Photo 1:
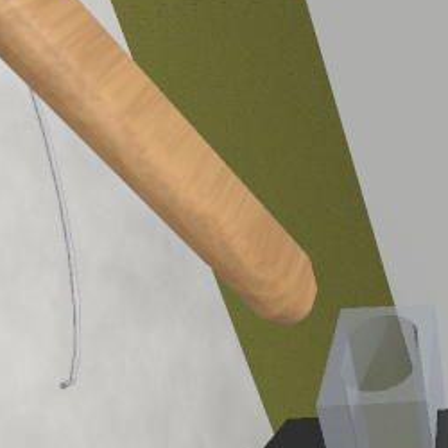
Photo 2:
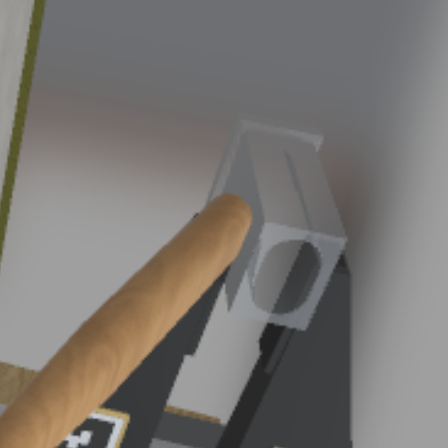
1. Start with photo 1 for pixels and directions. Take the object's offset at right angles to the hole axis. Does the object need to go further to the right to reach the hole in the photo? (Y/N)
Y
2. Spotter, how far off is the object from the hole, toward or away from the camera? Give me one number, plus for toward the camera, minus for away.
-13 mm
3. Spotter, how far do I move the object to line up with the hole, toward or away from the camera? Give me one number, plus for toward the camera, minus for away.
+13 mm
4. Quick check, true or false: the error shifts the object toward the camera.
False
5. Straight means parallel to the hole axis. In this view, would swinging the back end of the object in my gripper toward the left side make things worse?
Yes
